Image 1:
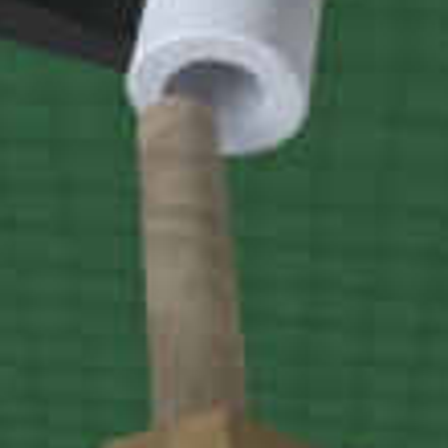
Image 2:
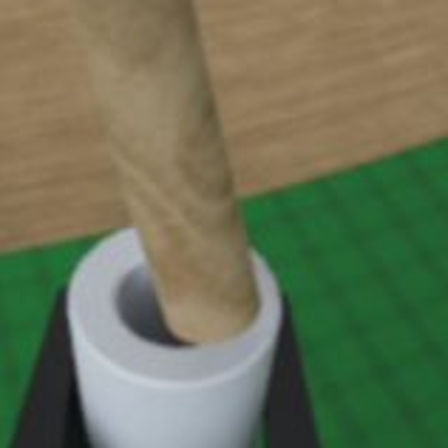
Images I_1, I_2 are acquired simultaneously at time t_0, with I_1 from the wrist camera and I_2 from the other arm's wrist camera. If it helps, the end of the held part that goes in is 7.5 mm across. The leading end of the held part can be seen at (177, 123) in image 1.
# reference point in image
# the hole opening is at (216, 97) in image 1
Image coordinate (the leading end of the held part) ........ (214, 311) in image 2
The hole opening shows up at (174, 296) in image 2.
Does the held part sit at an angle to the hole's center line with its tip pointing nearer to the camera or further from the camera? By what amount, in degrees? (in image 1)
further, 12°
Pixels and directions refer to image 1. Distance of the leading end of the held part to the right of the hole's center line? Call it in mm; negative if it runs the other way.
-3
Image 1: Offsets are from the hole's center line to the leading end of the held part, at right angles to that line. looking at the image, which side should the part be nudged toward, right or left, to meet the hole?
right
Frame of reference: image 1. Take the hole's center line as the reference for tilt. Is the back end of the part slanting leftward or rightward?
It slants rightward.
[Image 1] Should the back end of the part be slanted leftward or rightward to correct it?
It should be slanted leftward.
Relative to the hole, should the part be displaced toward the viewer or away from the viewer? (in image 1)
Toward the viewer
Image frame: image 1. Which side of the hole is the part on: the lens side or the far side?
the far side
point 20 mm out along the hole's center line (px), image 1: (184, 267)
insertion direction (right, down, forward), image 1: [0.20, -0.82, 0.53]
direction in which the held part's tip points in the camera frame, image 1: [0.00, -0.73, 0.69]
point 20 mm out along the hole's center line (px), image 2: (180, 126)
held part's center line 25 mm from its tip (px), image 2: (141, 44)
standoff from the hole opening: 2 mm
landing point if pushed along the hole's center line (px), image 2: (213, 324)
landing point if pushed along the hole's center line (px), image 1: (181, 108)
